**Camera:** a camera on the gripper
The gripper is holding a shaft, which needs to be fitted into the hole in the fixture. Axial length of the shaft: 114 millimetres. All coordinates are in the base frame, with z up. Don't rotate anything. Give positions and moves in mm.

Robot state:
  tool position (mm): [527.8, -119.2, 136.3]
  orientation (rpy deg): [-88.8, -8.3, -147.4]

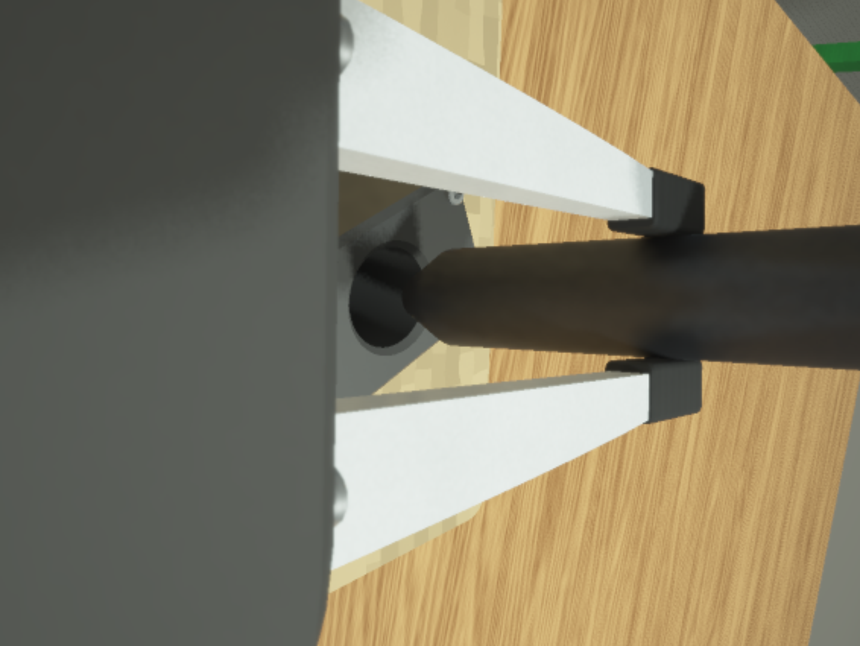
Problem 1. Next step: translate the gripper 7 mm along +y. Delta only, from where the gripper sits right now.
[0.0, 7.0, 0.0]
